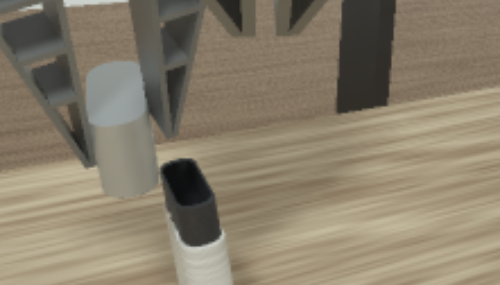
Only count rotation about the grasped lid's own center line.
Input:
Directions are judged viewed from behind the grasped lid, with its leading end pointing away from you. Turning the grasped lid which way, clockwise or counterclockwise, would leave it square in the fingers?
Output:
Counterclockwise

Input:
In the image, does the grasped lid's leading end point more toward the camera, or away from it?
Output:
Away

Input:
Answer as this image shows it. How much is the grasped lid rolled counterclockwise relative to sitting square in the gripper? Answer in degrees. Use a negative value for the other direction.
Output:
-16

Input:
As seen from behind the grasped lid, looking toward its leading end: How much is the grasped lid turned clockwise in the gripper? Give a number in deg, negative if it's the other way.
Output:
16
